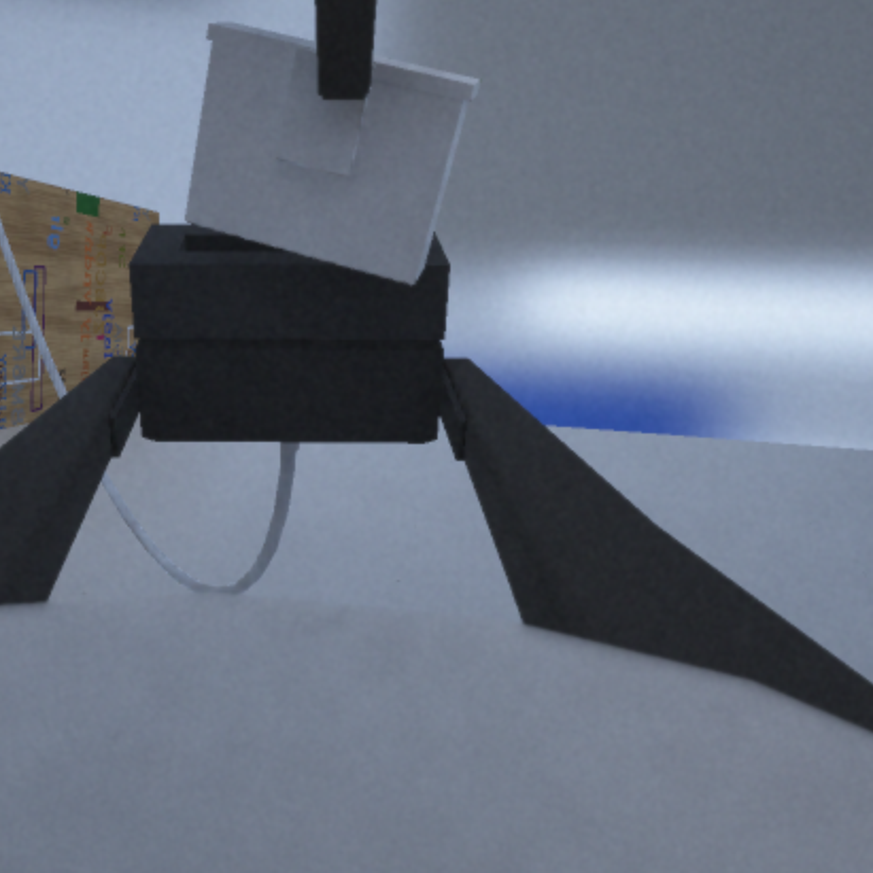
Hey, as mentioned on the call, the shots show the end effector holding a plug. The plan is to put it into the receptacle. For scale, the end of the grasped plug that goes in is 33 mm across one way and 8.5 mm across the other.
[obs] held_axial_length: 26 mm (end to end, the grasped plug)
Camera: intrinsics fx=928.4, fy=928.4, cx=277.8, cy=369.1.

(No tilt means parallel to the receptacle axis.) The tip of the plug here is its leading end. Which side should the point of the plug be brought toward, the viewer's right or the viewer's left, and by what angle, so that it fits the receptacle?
The viewer's right, 11°

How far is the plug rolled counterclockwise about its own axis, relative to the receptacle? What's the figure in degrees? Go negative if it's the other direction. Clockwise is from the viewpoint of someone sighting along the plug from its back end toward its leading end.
-16

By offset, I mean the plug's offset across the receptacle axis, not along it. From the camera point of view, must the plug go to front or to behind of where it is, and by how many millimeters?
To behind, 13.2 mm

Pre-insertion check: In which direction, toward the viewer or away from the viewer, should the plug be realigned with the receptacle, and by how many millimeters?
Away from the viewer, 13.2 mm

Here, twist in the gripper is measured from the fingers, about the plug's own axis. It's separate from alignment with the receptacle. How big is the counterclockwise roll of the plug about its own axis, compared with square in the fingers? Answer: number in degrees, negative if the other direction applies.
-16
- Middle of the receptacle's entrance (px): [289, 243]
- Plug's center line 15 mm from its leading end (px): [326, 139]
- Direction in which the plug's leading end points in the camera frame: [-0.19, 0.89, 0.41]
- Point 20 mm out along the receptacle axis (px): [289, 109]
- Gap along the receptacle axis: 0.0034 m
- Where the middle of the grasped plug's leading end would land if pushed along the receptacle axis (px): [304, 269]
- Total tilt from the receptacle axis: 11 degrees
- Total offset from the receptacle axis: 0.0133 m
